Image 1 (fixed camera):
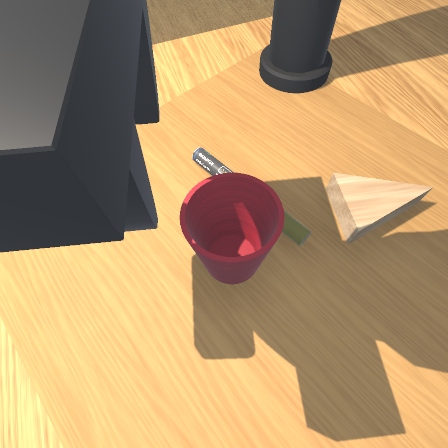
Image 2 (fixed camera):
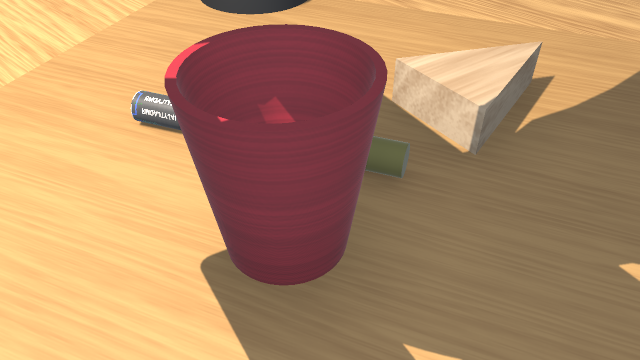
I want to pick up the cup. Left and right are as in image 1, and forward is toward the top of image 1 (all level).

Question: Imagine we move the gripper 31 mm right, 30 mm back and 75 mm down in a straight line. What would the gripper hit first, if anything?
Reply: The cup
